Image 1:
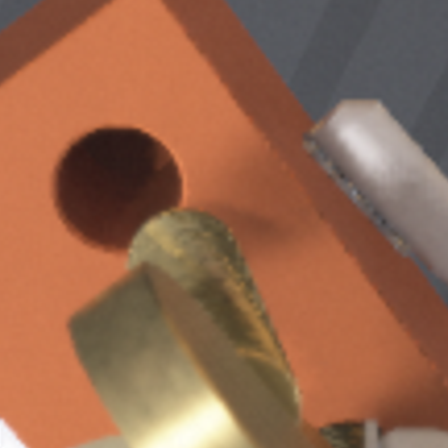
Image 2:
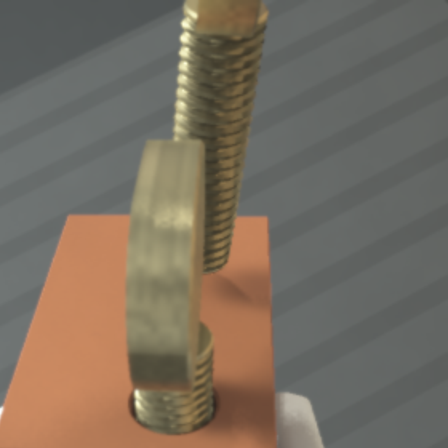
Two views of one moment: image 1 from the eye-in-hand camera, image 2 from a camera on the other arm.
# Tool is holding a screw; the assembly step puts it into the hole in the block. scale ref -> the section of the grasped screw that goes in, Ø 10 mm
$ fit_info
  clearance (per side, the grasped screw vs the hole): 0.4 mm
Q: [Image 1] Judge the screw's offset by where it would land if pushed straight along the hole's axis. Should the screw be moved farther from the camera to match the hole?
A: No
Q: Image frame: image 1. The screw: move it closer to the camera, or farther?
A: Closer
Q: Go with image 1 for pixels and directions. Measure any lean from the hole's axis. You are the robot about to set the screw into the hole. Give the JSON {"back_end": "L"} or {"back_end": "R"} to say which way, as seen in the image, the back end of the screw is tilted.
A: {"back_end": "R"}
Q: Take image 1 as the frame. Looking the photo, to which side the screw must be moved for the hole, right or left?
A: Left
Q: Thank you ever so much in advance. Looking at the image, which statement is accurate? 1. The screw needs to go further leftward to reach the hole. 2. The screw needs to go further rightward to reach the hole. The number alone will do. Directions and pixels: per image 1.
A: 1
